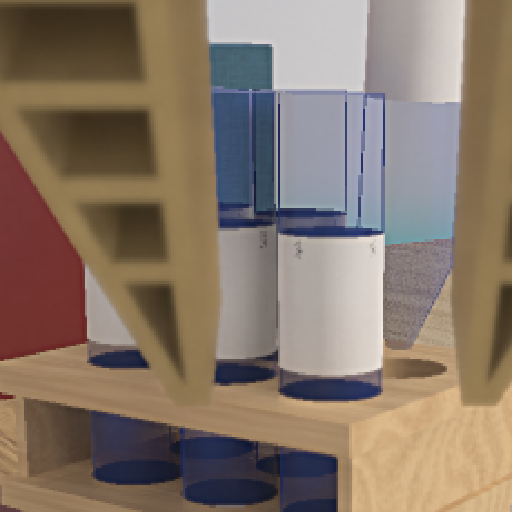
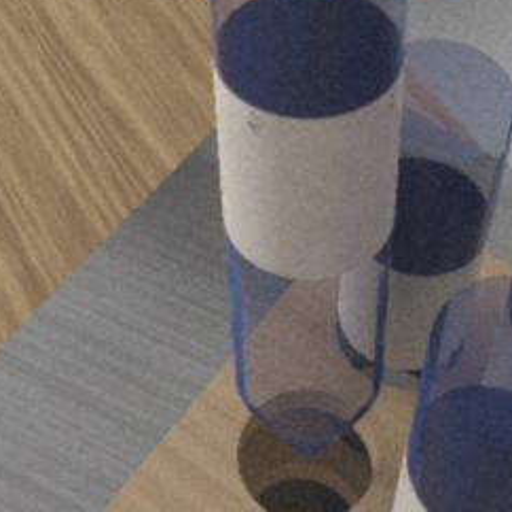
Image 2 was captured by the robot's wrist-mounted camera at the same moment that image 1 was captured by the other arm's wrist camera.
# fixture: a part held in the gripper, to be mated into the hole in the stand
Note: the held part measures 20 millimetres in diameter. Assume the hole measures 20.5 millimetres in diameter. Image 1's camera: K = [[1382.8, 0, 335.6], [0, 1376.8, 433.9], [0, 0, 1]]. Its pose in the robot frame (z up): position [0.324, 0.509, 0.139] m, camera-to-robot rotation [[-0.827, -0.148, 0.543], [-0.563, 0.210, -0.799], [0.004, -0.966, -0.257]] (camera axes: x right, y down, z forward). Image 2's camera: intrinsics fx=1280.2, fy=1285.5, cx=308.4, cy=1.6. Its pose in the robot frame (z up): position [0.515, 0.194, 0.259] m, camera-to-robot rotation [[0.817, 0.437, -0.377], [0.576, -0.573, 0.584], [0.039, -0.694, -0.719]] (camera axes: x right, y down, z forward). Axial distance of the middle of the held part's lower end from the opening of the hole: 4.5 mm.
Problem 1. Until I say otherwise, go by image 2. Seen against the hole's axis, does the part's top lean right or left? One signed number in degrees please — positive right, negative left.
-3
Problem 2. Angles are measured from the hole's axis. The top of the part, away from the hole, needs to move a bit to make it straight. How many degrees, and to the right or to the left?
3° to the right
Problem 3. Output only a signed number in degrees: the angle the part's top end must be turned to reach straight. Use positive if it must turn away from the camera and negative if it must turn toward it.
-4
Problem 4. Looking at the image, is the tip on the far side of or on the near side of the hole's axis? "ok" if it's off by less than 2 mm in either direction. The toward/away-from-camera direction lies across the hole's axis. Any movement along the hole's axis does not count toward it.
ok
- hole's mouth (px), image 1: (399, 367)
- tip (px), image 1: (399, 347)
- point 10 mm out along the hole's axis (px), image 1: (400, 321)
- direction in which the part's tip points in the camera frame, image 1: [-0.04, 0.94, 0.33]
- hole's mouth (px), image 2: (306, 454)
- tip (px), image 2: (308, 440)
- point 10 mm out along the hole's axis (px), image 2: (309, 422)
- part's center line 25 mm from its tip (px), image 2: (308, 339)
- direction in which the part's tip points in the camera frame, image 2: [0.00, 0.75, 0.66]
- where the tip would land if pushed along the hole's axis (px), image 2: (307, 454)
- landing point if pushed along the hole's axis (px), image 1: (398, 368)
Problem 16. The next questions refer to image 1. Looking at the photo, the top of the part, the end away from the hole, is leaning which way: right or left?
right
